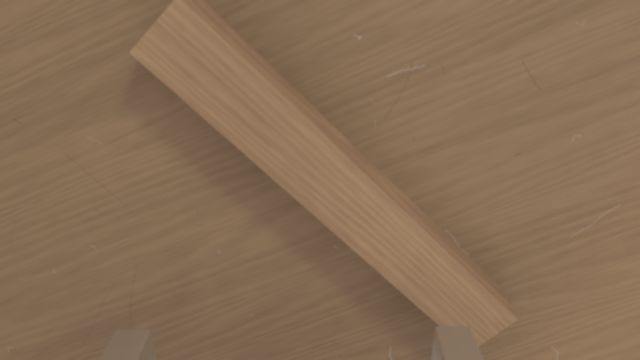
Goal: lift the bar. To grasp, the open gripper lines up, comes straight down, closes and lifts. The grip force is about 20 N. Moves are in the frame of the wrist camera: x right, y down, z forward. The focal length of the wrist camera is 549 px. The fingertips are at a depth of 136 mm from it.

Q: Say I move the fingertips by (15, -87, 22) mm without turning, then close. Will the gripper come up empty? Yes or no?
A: Yes

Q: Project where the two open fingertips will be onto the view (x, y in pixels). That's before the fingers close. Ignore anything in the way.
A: (230, 32) and (467, 27)

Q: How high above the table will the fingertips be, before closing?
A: 6 mm

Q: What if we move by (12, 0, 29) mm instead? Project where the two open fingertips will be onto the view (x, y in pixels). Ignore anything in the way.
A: (223, 329) and (450, 326)

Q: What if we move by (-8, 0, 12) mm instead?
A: (140, 345) and (392, 342)

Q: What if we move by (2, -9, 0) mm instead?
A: (162, 325) and (437, 322)
